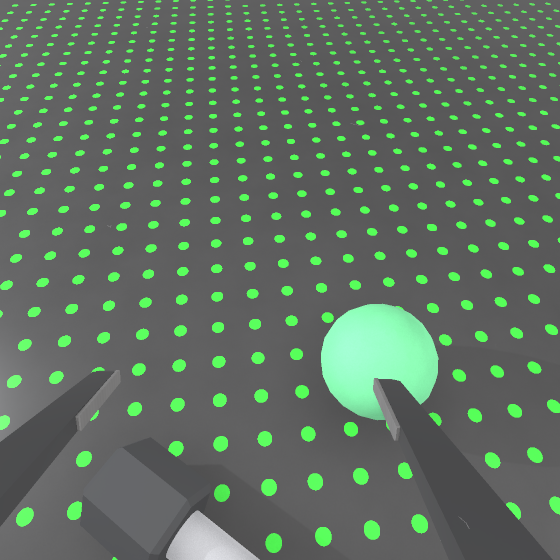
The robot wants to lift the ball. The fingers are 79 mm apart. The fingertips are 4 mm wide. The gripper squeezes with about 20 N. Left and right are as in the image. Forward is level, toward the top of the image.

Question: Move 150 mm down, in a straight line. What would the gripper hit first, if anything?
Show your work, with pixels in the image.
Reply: Path of the gripper's tip: (246, 379) to (259, 473)
Height above the table: 141 mm to -9 mm
After 104 mm, a finger hits the dumbbell at (156, 475).
Answer: The dumbbell

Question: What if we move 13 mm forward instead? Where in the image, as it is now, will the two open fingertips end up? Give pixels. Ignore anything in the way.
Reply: (129, 339) and (368, 347)

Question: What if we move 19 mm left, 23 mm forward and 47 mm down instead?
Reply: (122, 368) and (301, 373)

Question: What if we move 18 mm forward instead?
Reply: (133, 324) and (365, 331)

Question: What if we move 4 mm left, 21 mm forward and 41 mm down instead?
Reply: (152, 365) and (337, 370)
